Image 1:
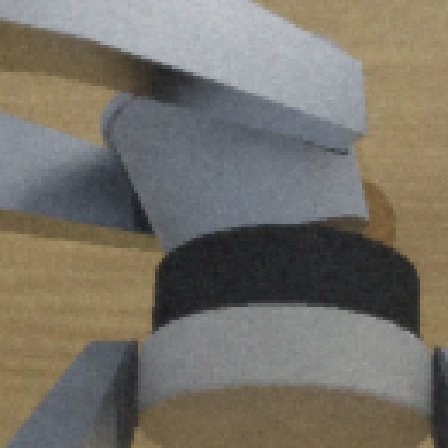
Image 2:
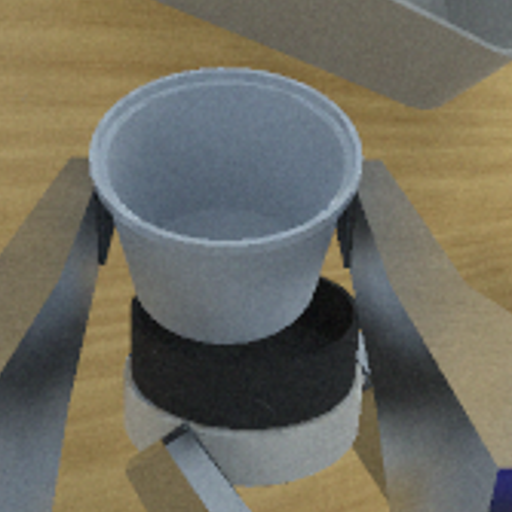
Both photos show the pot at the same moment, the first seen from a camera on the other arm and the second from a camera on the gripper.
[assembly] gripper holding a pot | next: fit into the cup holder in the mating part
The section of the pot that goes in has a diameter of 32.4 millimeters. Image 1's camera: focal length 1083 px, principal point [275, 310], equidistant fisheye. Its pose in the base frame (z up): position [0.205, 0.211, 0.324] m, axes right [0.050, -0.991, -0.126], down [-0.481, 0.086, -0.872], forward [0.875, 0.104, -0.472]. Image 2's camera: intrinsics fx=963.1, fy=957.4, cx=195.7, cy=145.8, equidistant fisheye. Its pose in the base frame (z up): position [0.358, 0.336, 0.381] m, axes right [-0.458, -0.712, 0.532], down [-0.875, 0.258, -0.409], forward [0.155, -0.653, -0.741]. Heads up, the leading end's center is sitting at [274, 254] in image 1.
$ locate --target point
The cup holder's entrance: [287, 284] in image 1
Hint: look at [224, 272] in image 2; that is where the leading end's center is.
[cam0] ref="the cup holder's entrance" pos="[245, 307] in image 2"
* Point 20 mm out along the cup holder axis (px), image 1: [289, 173]
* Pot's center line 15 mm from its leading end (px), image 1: [246, 169]
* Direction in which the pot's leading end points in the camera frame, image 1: [0.30, 0.94, -0.15]
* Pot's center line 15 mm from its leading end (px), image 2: [225, 211]
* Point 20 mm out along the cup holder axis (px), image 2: [249, 203]
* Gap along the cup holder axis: 7 mm
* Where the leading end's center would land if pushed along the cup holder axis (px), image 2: [223, 306]
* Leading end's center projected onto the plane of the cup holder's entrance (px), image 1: [273, 293]
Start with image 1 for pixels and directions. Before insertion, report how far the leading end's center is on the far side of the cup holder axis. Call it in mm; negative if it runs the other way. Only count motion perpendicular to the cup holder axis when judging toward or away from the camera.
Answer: 3
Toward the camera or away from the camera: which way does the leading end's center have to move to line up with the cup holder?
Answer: Toward
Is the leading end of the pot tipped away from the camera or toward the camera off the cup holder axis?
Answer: Away
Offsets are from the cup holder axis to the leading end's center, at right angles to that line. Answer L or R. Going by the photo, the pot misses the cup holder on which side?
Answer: L
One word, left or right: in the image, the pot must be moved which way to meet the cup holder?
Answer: right
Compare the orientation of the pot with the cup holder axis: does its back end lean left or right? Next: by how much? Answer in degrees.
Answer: 19° left
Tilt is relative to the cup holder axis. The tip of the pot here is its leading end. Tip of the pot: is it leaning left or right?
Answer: Right.
